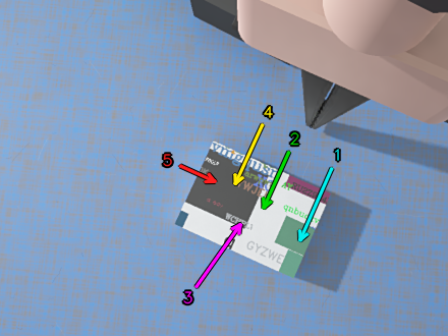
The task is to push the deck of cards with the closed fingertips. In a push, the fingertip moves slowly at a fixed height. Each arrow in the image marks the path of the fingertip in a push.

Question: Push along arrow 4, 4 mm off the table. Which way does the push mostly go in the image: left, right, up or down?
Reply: down

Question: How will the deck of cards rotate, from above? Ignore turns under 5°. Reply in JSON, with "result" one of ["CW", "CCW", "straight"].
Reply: {"result": "CCW"}
